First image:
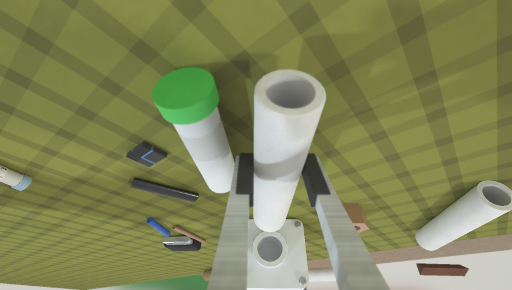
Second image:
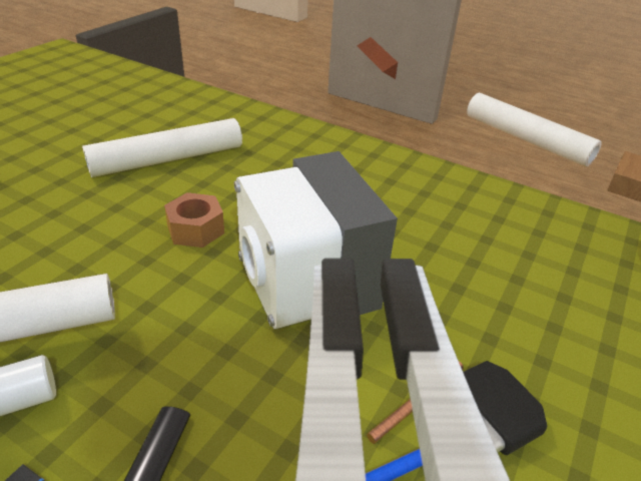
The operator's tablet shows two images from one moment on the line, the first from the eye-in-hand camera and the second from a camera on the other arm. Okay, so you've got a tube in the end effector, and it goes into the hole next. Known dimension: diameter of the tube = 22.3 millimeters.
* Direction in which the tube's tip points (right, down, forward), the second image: [0.94, -0.17, 0.29]
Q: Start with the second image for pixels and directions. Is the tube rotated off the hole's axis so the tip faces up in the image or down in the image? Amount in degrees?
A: Down, 3°
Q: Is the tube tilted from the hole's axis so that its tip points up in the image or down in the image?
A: Down
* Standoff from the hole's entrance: 68.9 mm
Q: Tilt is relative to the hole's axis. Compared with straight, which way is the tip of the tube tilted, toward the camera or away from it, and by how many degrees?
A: Toward the camera, 2°
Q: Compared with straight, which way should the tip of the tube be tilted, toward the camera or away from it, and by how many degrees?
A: Away from the camera, 2°
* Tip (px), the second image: (110, 296)
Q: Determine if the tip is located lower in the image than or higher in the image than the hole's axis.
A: Lower
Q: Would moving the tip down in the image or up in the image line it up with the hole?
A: Up
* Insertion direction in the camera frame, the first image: [0.05, 0.59, 0.80]
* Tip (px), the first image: (269, 215)
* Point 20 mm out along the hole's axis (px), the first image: (269, 241)
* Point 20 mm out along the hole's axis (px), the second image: (210, 266)
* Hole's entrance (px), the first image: (269, 247)
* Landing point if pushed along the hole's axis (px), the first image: (269, 242)
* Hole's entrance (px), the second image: (248, 257)
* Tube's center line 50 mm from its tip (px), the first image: (274, 182)
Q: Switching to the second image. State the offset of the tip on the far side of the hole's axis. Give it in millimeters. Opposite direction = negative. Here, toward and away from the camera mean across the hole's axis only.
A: 3.3
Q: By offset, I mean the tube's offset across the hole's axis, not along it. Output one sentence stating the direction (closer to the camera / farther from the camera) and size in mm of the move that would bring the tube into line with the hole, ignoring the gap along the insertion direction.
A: Move it 3.3 mm closer to the camera.
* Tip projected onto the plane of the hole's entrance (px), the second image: (248, 264)
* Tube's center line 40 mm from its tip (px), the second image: (19, 313)
